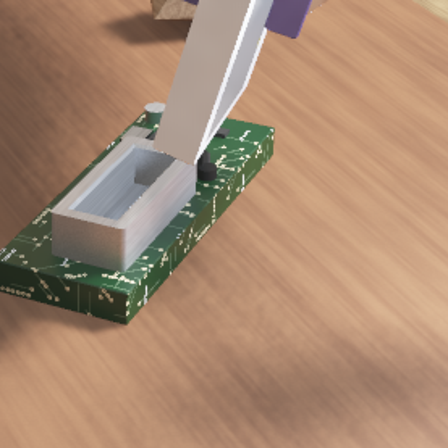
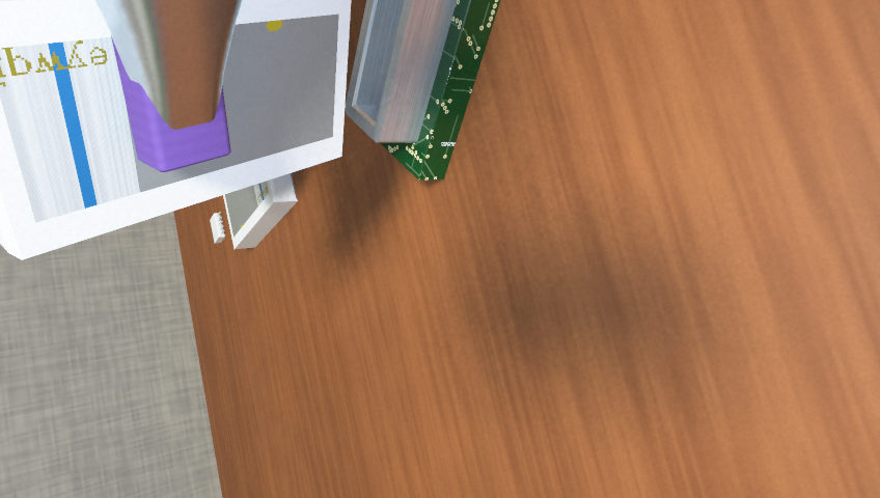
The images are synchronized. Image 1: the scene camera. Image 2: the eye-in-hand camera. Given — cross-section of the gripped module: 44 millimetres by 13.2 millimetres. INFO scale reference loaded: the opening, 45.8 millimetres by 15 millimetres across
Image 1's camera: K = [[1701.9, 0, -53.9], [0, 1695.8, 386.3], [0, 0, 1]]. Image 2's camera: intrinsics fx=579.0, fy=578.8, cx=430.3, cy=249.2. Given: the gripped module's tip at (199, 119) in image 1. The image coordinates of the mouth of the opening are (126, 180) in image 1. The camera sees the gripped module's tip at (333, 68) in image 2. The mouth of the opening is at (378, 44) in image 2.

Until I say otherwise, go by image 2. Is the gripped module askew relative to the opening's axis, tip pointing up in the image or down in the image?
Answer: up
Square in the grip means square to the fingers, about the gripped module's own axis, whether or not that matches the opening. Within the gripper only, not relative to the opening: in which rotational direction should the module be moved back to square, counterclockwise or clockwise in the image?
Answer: Counterclockwise
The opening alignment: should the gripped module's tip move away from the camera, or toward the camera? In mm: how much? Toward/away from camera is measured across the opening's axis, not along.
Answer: 23 mm away
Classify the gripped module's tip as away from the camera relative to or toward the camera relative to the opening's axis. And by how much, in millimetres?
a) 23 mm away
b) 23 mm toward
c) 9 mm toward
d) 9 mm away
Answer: b
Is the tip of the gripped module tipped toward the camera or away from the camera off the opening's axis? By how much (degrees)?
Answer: 14.3° away
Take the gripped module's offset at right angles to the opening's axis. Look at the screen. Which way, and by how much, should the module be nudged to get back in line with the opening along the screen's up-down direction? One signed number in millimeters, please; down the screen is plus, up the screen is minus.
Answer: -8 mm
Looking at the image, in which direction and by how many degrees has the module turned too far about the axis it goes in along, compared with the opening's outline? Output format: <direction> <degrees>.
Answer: counterclockwise 3.1
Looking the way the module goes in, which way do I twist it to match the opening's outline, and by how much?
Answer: Clockwise, 3.1°
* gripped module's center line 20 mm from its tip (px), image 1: (217, 66)
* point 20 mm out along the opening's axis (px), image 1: (127, 122)
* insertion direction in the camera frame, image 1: [0.05, 0.81, 0.58]
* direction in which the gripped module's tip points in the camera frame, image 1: [-0.15, 0.64, 0.76]
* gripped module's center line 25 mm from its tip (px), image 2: (250, 83)
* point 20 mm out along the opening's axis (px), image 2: (319, 36)
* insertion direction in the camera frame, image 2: [0.81, -0.10, 0.58]
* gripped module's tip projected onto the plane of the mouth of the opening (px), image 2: (417, 75)
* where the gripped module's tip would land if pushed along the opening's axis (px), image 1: (195, 197)
